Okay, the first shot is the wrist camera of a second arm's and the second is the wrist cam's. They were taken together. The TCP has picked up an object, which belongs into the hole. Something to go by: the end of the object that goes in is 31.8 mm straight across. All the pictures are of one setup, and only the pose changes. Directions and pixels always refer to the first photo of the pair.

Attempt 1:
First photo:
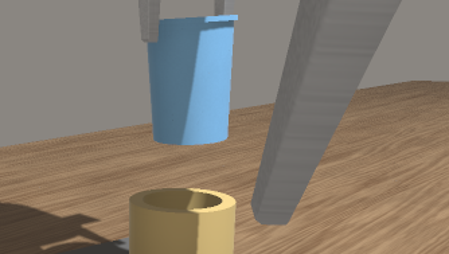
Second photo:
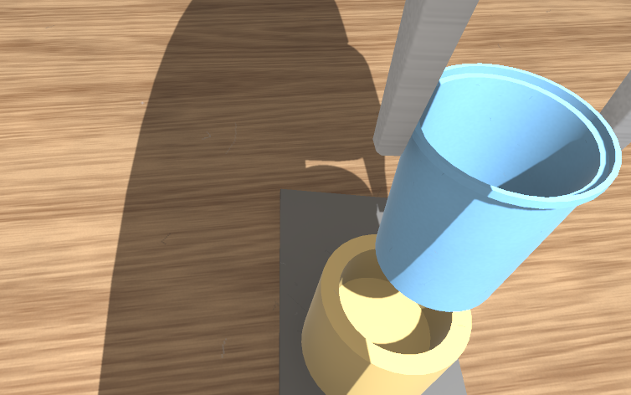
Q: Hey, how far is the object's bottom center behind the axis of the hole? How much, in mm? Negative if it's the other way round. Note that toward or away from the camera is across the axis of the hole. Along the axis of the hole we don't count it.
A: 1.0
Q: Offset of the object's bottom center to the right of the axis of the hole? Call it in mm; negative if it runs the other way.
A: 2.8
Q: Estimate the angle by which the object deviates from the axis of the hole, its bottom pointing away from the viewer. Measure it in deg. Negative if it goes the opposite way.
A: 2
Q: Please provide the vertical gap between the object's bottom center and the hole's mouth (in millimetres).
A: 27.4

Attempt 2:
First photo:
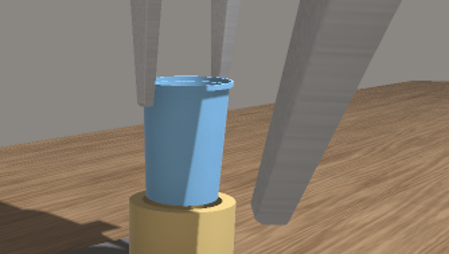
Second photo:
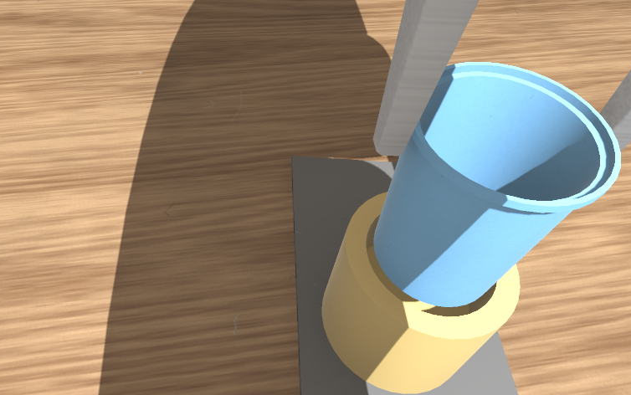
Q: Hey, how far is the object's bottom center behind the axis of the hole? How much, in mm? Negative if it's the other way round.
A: 0.1
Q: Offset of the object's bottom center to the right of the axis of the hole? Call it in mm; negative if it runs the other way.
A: -0.1
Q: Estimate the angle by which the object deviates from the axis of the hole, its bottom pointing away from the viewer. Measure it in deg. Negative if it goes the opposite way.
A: 3
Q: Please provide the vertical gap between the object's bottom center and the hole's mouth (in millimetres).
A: 1.8

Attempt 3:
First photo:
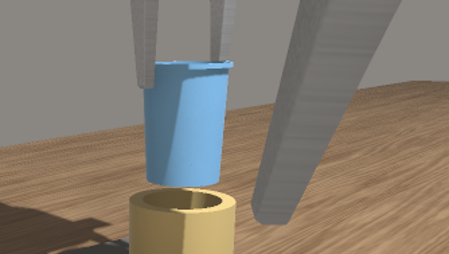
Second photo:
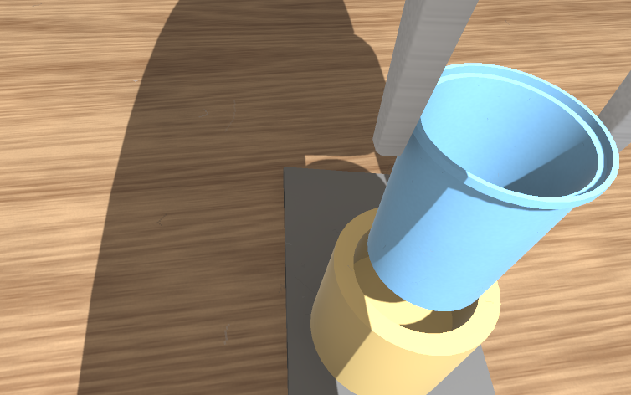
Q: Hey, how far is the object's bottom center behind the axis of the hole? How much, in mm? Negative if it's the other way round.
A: 0.0
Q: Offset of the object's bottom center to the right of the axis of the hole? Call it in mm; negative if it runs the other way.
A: 0.0
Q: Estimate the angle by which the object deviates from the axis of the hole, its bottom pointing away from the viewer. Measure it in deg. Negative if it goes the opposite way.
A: 0
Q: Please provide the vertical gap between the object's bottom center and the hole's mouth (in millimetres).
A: 9.2
